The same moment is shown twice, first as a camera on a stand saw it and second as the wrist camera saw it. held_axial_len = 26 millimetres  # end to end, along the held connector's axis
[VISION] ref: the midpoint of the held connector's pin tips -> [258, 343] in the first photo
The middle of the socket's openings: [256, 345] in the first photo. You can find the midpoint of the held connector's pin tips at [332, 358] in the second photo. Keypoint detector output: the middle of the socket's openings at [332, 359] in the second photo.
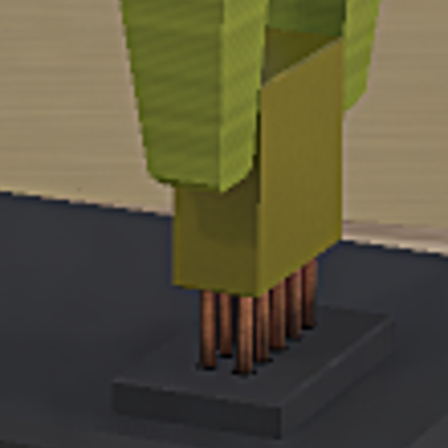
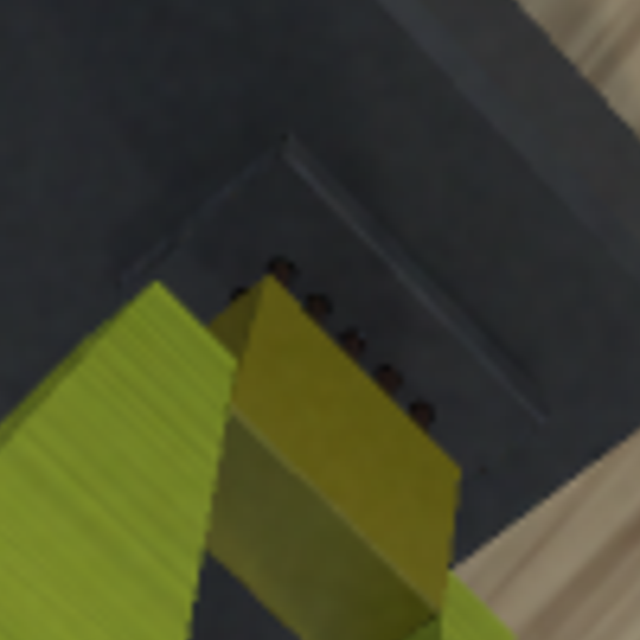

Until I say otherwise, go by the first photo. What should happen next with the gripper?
It's lined up and straight, so slide it straight in.
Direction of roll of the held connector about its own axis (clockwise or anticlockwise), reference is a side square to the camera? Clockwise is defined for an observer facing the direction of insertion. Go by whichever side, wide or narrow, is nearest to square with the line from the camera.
Clockwise
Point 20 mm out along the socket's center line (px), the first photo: [258, 127]
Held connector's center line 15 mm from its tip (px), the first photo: [259, 180]
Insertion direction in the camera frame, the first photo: [-0.02, 0.92, 0.40]
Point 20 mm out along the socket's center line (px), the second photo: [300, 500]
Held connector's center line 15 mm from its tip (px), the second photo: [309, 460]
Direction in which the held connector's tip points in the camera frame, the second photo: [0.07, -0.47, 0.88]
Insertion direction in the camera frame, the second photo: [0.07, -0.47, 0.88]
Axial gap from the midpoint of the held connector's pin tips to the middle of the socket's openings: 0.2 mm
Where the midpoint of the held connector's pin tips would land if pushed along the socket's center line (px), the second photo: [333, 357]
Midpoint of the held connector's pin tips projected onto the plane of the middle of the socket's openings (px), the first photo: [258, 345]
